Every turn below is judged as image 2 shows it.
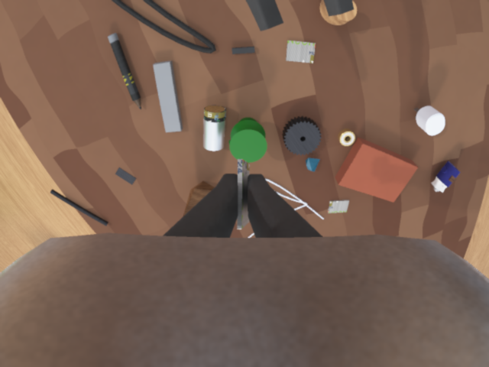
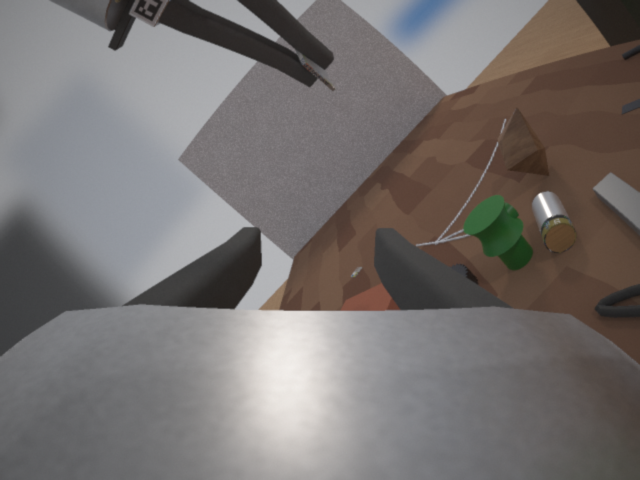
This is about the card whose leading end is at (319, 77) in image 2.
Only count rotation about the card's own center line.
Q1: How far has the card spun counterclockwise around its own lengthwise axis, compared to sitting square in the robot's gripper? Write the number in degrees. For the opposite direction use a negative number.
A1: -9

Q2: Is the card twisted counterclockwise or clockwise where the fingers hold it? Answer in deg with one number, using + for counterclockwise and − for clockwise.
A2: -9
